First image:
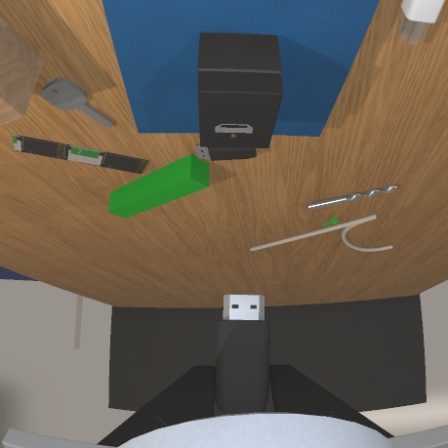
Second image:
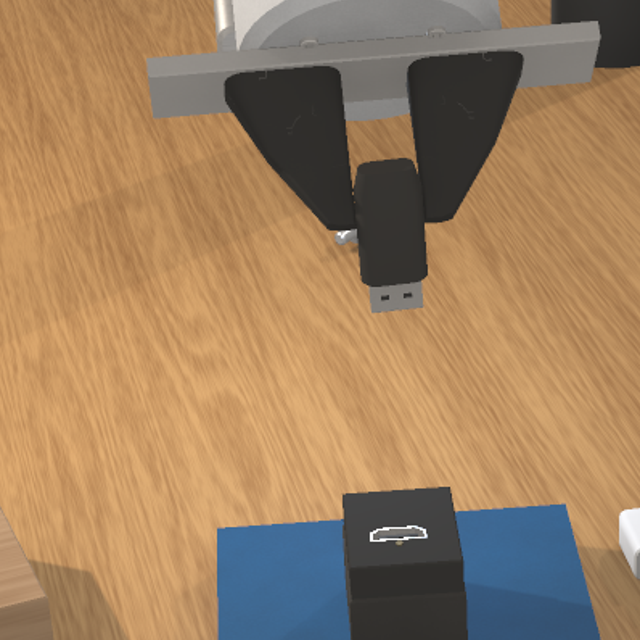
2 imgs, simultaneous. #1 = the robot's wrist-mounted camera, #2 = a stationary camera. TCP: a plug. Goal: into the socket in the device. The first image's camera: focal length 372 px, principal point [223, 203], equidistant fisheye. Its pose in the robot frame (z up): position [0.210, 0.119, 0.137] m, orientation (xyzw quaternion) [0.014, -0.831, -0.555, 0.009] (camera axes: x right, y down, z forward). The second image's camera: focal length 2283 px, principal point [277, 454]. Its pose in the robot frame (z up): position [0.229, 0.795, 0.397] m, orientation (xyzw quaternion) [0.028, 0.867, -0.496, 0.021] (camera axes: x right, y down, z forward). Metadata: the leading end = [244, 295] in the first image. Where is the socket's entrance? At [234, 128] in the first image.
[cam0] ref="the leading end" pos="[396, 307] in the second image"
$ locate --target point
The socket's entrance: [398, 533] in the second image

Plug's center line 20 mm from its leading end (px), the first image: [242, 353]
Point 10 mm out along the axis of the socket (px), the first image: [234, 148]
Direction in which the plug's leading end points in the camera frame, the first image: [0.03, -0.92, 0.39]
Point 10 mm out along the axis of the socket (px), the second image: [396, 503]
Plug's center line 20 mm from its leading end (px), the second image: [391, 239]
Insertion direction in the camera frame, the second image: [0.06, 0.86, 0.51]
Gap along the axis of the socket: 69.7 mm
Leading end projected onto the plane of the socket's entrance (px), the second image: [405, 526]
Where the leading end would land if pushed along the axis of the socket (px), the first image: [240, 123]
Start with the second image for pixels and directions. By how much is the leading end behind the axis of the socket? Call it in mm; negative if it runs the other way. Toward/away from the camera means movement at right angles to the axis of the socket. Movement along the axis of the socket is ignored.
3.7
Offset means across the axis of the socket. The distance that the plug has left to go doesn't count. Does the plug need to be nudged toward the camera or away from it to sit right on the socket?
Toward it
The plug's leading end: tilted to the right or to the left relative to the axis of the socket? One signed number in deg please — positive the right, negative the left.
1.8
